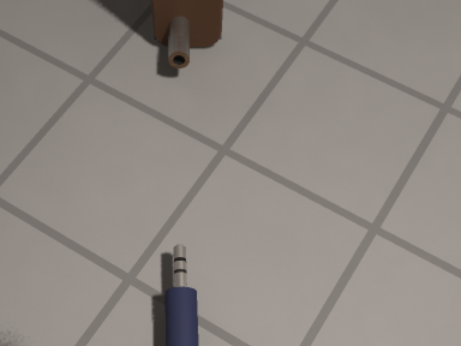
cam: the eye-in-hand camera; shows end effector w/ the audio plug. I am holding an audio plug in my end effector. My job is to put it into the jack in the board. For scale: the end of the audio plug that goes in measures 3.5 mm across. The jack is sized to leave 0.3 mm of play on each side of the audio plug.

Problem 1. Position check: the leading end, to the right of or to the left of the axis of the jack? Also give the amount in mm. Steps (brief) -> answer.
Leading end at (179, 246), jack at (179, 60)
Gap along the axis ≈ 67.8 mm
Pushed straight in, it lands at (181, 59)
Its miss has a component of 2.8 px right
Scale that way ≈ 3.07 px/mm
Offset = 2.8 / 3.07 = 0.9 mm
Final answer: right, 0.9 mm
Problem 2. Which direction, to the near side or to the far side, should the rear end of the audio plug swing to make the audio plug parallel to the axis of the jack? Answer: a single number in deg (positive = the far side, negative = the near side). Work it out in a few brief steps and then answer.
Leading end at (179, 246)
20 mm back along its center line: (181, 312)
If it were straight, that would be at (178, 311)
The difference has a component of 1.3 px to the far side
At about 1.29 px/mm, that's 1.3 / 1.29 = 1.0 mm
Its rear end leans asin(1.0 / 20) = 3° that way, so its leading end points to the near side
Final answer: -3
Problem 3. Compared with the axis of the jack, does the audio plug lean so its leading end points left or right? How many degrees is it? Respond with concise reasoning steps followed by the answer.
Leading end at (179, 246)
20 mm back along its center line: (181, 312)
If it were straight, that would be at (178, 311)
The difference has a component of 2.6 px right
At about 3.66 px/mm, that's 2.6 / 3.66 = 0.7 mm
Its rear end leans asin(0.7 / 20) = 2° that way, so its leading end points left
Final answer: left, 2°
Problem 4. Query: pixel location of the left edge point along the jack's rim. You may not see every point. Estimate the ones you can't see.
(172, 59)
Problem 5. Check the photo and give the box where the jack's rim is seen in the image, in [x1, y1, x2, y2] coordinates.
[172, 55, 185, 64]
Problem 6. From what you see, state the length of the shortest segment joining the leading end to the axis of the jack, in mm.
0.9 mm
